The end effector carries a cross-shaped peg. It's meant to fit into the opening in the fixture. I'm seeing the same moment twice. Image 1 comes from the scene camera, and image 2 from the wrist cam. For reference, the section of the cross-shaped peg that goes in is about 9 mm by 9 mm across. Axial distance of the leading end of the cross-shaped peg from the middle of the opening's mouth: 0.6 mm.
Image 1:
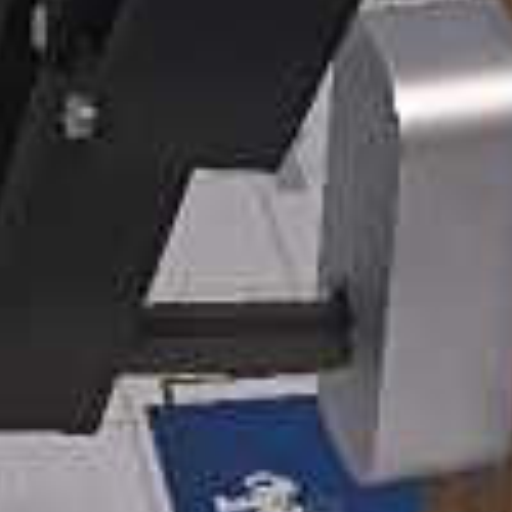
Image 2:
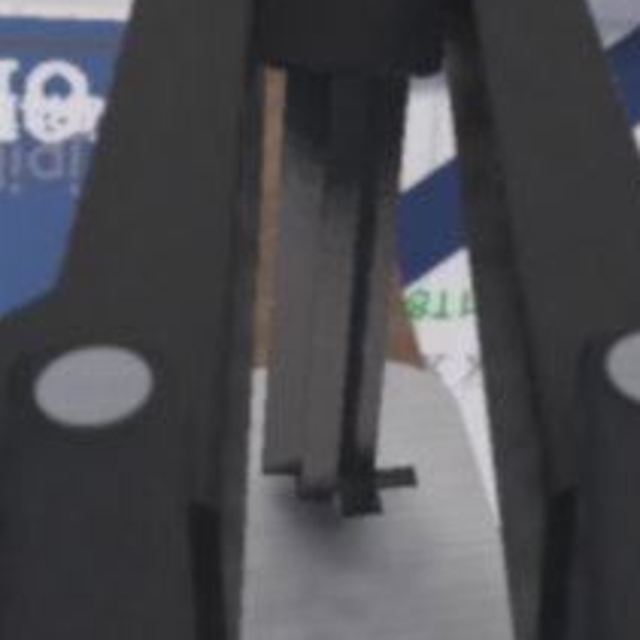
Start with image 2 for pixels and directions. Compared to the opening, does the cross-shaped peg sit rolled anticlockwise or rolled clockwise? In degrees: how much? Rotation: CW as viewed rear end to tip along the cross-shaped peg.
5.2° clockwise
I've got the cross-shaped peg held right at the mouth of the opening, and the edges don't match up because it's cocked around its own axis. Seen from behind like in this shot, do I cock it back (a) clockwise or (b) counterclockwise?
b
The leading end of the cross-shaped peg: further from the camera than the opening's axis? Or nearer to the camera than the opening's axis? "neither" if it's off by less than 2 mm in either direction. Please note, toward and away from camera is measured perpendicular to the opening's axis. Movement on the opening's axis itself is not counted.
neither
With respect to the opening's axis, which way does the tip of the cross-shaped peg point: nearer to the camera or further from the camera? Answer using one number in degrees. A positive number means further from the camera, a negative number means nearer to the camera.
3.2
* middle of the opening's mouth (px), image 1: (342, 309)
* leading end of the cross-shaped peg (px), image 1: (344, 334)
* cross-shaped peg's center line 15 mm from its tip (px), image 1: (218, 337)
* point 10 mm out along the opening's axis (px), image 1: (260, 320)
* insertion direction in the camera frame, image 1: [0.97, -0.13, 0.18]
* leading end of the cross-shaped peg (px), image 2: (317, 469)
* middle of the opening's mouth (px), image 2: (357, 481)
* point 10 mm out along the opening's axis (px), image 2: (354, 369)
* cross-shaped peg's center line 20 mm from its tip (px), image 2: (334, 246)
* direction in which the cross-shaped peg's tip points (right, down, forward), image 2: [-0.10, 0.93, 0.36]
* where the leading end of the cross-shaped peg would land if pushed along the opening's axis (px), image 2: (317, 476)
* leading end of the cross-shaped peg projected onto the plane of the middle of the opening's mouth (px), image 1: (349, 333)
